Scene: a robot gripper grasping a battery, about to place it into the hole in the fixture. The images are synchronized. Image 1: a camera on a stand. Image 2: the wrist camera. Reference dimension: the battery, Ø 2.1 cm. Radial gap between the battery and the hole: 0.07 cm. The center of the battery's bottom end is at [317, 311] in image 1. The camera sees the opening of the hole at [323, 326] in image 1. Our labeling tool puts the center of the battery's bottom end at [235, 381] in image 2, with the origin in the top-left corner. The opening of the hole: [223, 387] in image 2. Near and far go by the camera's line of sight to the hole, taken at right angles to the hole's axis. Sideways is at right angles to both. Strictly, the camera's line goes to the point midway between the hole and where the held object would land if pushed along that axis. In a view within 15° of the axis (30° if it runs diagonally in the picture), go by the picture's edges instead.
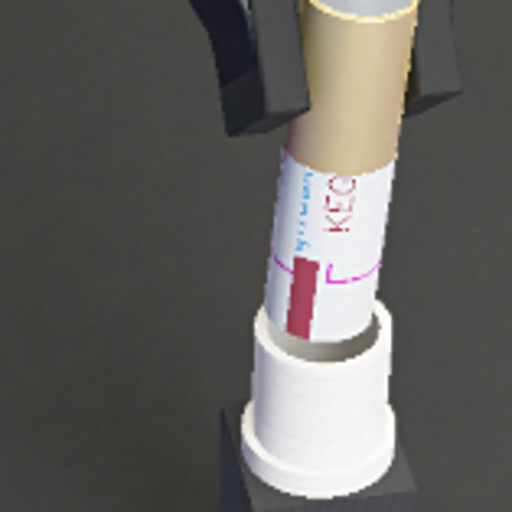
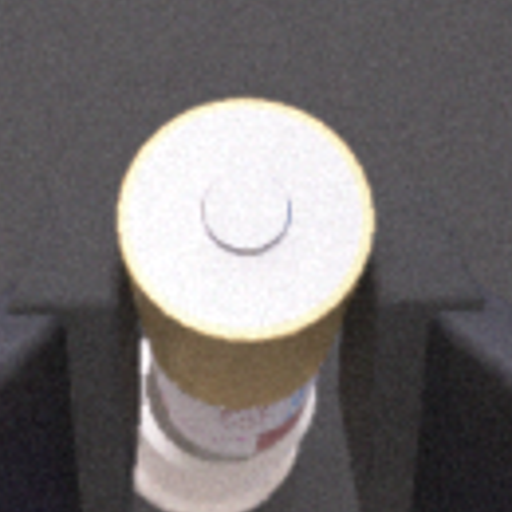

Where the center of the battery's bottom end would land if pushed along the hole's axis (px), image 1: [317, 326]
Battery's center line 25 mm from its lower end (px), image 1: [332, 202]
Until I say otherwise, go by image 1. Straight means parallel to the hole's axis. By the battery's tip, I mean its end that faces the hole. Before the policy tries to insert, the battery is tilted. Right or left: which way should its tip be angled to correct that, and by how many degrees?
Right, 4.1 degrees
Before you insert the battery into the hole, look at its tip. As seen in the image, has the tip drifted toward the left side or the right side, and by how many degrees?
The left side, 4.1 degrees
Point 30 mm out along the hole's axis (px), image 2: [248, 326]
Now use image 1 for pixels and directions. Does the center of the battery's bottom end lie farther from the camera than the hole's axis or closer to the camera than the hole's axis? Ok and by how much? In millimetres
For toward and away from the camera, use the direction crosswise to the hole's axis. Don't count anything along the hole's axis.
0.3 mm closer
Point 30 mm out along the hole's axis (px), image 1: [329, 202]
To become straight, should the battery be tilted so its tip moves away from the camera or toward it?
It should be tilted so its tip moves away from the camera.
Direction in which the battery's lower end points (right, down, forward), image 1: [-0.07, 0.75, 0.65]
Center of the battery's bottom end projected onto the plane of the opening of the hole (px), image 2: [232, 388]
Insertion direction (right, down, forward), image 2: [-0.11, 0.27, 0.96]
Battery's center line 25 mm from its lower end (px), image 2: [237, 341]
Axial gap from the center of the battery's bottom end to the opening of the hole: 3.9 mm
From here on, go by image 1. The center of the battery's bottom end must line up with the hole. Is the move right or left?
Right
